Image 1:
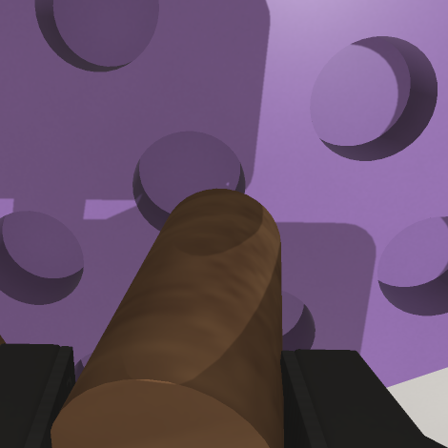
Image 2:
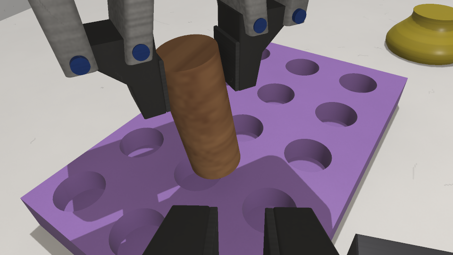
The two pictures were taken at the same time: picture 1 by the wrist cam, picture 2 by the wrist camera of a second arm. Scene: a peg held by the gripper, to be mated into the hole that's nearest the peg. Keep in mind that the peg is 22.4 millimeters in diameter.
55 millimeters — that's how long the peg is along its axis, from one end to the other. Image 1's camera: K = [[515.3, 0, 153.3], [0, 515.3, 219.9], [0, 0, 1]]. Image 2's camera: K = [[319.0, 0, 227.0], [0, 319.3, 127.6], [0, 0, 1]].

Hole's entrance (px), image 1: (188, 187)
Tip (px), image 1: (220, 244)
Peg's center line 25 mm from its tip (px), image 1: (202, 313)
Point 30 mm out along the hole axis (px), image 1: (185, 245)
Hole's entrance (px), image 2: (198, 171)
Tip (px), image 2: (215, 158)
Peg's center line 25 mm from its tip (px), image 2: (203, 118)
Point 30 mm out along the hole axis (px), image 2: (191, 123)
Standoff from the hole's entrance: 12.3 mm
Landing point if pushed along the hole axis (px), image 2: (217, 177)
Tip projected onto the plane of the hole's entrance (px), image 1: (217, 221)

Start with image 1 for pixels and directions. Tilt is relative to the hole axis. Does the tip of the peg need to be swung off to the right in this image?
No.

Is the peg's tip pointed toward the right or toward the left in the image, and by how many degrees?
Toward the right, 8°

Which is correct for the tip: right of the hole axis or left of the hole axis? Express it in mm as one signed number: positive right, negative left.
5.9

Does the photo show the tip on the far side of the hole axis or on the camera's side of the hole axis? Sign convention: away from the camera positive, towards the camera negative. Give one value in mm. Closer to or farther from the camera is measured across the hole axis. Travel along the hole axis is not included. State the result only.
7.9

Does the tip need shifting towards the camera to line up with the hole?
Yes

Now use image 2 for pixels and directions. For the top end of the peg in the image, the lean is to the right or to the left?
left

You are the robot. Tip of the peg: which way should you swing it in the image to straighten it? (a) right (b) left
b
